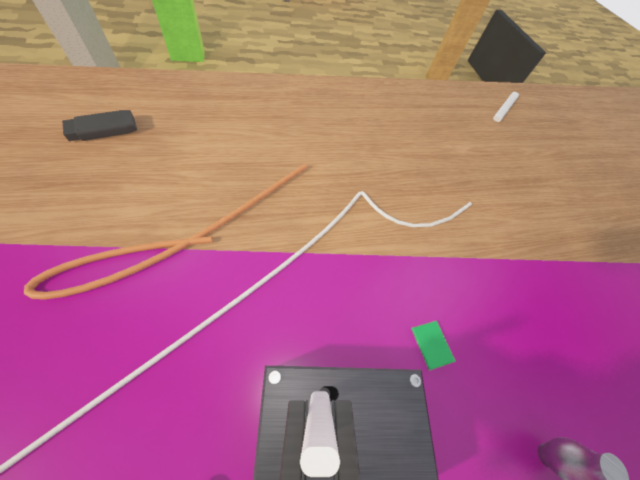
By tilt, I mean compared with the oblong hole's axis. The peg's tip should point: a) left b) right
a
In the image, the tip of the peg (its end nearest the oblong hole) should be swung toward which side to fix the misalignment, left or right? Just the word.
left
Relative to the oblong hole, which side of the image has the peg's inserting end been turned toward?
Right
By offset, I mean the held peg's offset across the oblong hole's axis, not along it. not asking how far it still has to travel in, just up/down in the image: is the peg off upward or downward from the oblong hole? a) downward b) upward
a
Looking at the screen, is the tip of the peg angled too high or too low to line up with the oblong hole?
Too high
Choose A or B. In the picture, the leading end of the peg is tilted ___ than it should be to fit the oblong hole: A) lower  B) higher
B
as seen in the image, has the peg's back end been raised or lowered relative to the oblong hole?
it's been lowered.
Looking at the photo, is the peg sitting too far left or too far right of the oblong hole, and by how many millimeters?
Too far left, 4.9 mm
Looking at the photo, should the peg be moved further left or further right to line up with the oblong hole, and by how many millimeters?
Further right, 4.9 mm
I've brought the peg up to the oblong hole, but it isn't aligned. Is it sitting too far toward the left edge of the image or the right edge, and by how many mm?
The left edge, 4.9 mm
